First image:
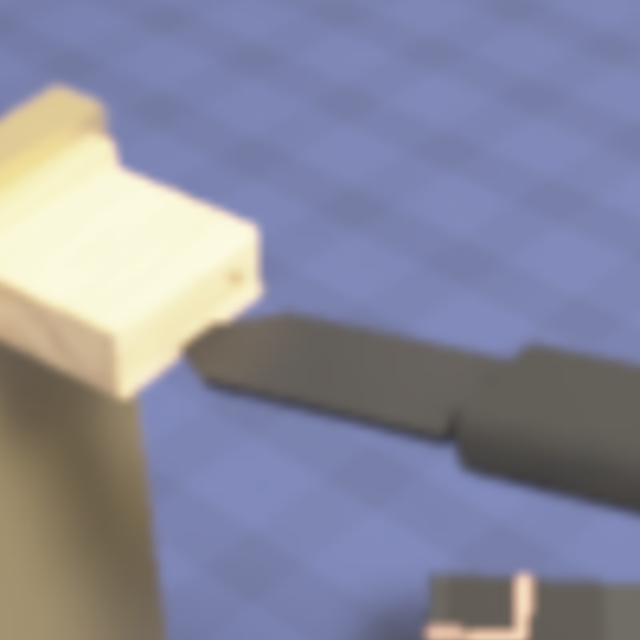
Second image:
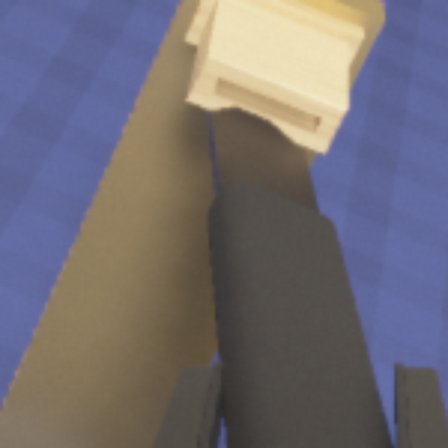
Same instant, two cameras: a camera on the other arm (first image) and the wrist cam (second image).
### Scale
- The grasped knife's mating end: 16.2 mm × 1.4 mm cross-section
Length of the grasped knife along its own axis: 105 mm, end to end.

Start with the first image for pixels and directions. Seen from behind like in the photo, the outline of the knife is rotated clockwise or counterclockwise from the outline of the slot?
clockwise

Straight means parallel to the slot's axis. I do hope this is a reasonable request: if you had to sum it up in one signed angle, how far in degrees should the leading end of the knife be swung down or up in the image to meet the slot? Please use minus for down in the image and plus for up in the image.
+10°

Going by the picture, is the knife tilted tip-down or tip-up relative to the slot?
tip-down

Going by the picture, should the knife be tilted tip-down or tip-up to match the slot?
tip-up

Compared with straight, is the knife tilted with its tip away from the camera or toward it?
It's tilted with its tip away from the camera.

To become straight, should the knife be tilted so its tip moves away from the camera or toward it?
It should be tilted so its tip moves toward the camera.

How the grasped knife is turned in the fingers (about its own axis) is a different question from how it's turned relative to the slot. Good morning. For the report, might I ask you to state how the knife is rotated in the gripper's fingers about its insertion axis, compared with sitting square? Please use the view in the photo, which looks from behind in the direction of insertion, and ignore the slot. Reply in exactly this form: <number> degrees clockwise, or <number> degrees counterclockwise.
28 degrees clockwise

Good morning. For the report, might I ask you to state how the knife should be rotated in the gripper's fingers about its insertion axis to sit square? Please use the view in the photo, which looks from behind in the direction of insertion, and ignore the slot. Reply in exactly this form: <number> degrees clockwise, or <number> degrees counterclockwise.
28 degrees counterclockwise

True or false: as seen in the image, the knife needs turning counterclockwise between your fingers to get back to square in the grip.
True

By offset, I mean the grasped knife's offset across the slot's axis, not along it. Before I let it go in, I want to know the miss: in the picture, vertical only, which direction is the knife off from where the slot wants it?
Down

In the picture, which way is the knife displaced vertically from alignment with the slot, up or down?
Down

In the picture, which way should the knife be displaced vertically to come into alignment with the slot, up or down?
Up
